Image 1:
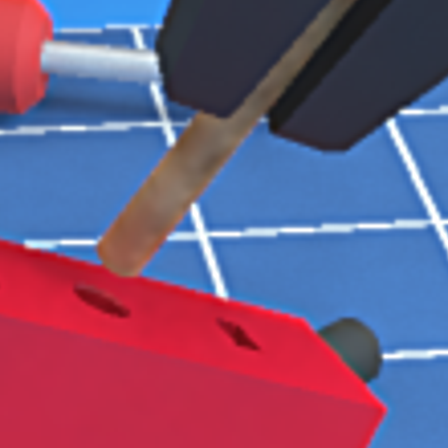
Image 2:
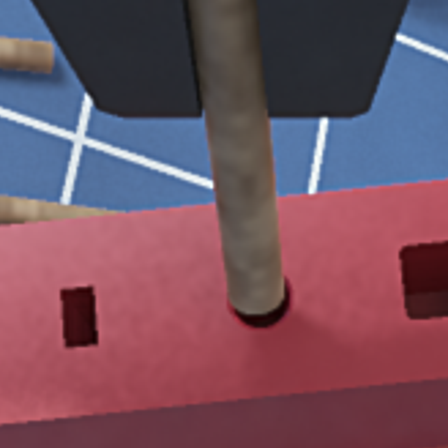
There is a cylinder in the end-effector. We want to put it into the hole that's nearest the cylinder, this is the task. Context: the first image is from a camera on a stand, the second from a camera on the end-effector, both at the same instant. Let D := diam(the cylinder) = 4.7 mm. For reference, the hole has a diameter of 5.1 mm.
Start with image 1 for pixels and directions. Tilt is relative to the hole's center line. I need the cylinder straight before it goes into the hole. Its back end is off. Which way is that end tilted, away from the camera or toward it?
Toward the camera.
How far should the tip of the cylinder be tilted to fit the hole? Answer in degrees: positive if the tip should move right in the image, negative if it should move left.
+9.4°
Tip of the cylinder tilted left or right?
Left
